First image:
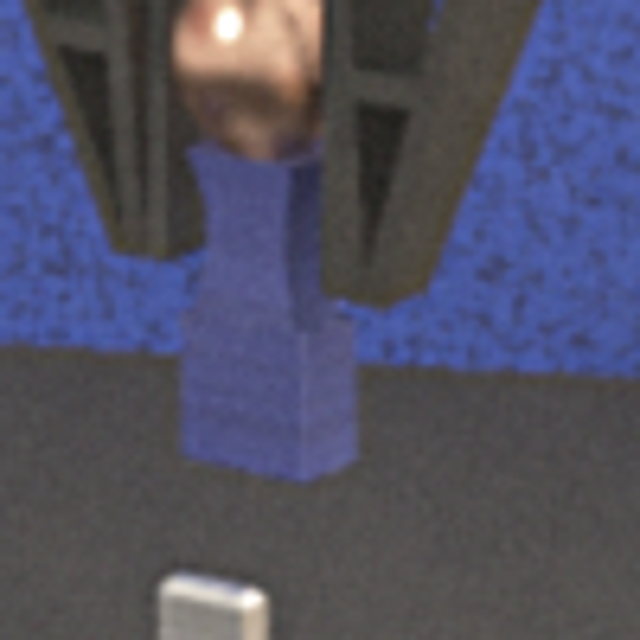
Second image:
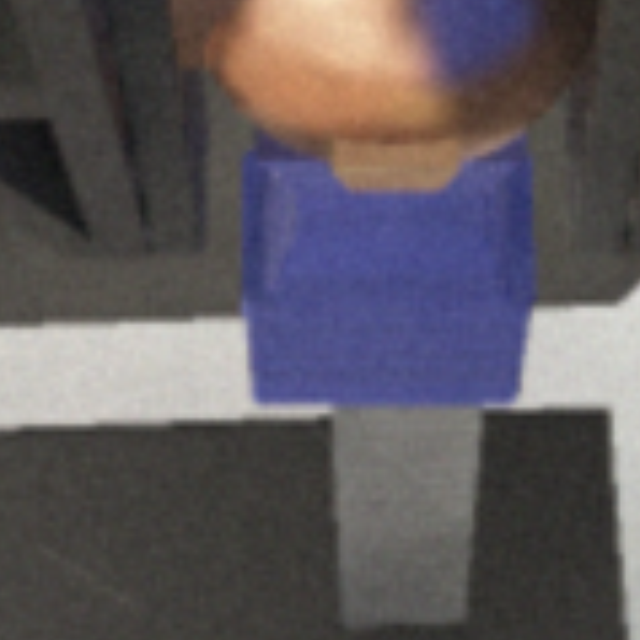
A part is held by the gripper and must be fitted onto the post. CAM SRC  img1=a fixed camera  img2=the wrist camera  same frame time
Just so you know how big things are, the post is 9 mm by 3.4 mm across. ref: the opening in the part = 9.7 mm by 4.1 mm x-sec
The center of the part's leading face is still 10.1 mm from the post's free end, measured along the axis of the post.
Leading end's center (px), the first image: (269, 459)
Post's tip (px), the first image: (212, 584)
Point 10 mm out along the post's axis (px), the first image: (211, 477)
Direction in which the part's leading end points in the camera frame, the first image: [0.00, 0.93, 0.36]
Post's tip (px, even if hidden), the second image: (407, 291)
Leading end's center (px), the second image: (384, 334)
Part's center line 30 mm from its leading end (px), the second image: (392, 56)
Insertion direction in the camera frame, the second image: [0.00, 0.41, 0.91]
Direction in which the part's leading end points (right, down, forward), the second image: [-0.01, 0.41, 0.91]
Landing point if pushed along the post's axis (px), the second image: (385, 404)
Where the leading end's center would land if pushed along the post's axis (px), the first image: (269, 566)
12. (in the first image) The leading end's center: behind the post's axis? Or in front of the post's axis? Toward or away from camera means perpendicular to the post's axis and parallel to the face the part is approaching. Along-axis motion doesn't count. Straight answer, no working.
Behind
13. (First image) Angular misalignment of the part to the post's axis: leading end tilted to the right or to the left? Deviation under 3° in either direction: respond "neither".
neither
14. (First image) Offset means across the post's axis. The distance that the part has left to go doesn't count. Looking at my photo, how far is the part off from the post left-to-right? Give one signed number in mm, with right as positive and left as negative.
+5.0 mm
